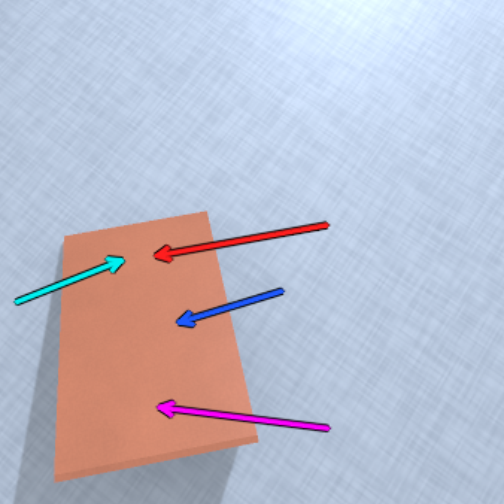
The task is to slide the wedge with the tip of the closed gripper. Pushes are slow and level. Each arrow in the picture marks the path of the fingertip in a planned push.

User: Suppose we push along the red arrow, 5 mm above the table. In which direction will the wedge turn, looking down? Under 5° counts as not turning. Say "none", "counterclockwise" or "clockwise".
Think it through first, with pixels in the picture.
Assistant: The push goes from (326, 225) to (156, 255).
In the picture, it goes mostly left.
The center of mass is at (152, 357).
The push's line passes above the center of mass.
Pushing left, above the center of mass, turns it counterclockwise.
Answer: counterclockwise
